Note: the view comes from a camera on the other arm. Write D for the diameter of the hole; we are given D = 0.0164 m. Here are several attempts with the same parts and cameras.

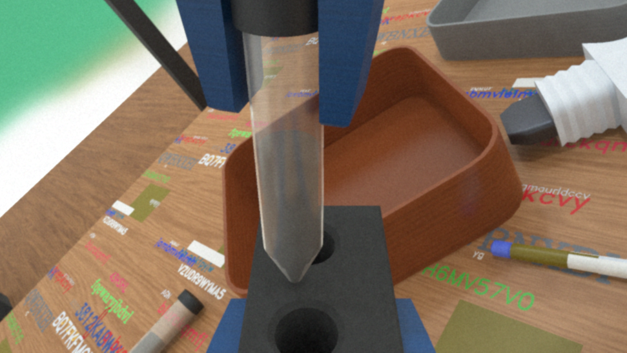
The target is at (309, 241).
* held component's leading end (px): (294, 277)
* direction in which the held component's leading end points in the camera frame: [0.00, 0.82, 0.58]

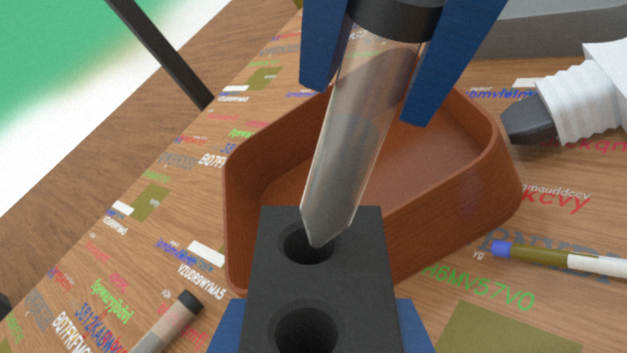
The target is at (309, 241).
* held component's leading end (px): (315, 243)
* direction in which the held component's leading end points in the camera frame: [-0.22, 0.75, 0.62]

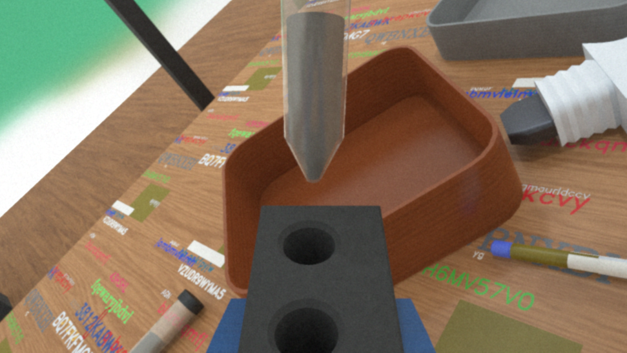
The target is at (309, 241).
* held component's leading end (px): (313, 178)
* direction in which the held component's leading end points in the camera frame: [-0.02, 0.84, 0.55]

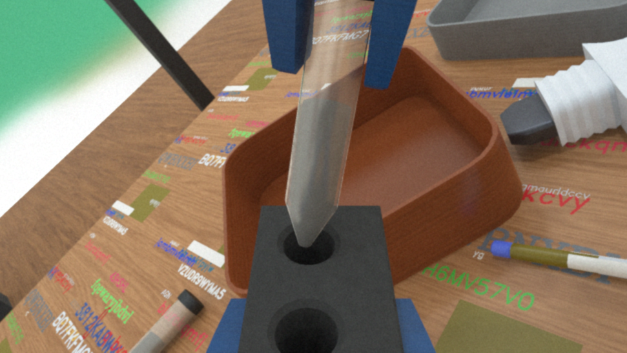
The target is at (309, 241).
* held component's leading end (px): (304, 243)
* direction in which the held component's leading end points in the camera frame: [-0.15, 0.92, 0.37]

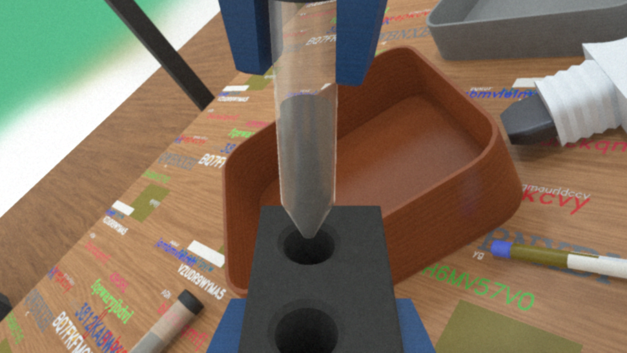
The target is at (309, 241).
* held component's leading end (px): (308, 234)
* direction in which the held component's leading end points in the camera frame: [0.00, 0.82, 0.58]

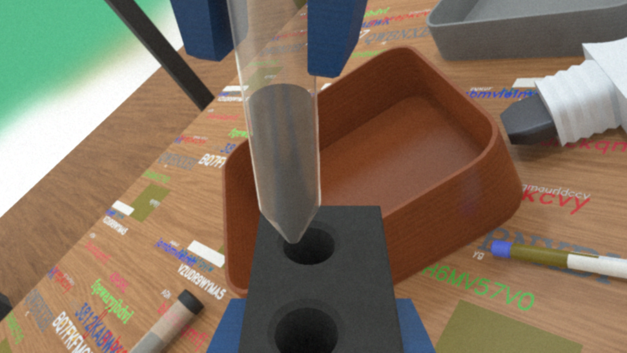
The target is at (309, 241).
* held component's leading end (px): (293, 238)
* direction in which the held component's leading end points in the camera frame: [0.02, 0.76, 0.65]

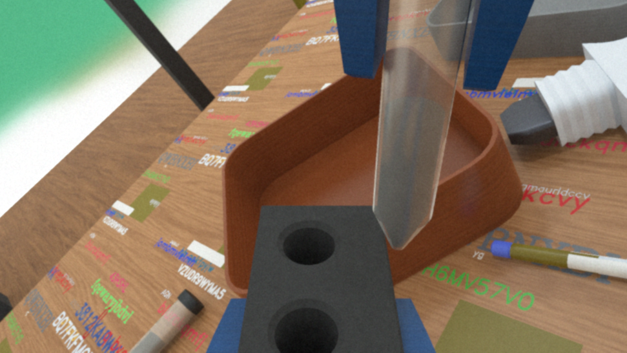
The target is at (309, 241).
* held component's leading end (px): (397, 245)
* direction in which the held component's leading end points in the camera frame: [0.02, 0.79, 0.62]

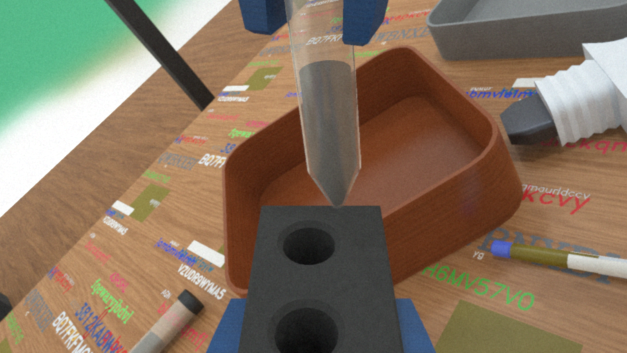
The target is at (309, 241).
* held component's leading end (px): (337, 204)
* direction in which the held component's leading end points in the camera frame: [0.10, 0.83, 0.56]
